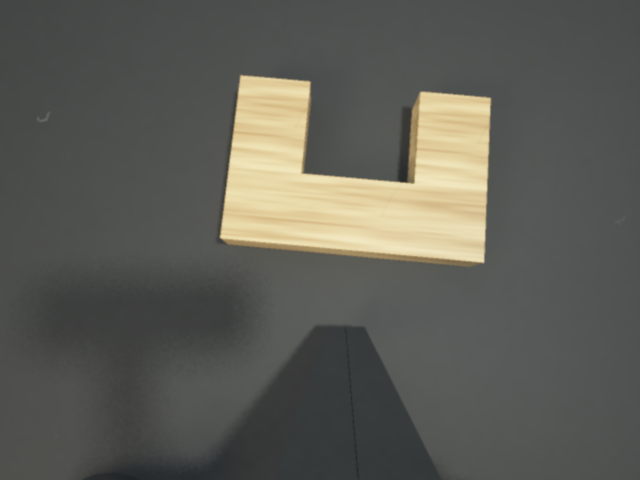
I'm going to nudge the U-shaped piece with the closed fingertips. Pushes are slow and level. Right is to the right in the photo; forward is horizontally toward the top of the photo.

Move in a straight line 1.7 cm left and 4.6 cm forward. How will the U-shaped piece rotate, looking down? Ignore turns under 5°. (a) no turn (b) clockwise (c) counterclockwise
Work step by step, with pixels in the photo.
The push goes from (344, 338) to (297, 209).
In the photo, it goes mostly up.
The center of mass is at (356, 183).
The push's line passes left of the center of mass.
Pushing up, left of the center of mass, turns it clockwise.
Answer: b

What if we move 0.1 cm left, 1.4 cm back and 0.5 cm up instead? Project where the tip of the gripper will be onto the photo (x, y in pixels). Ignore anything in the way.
(344, 381)

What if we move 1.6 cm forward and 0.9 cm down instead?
(342, 294)
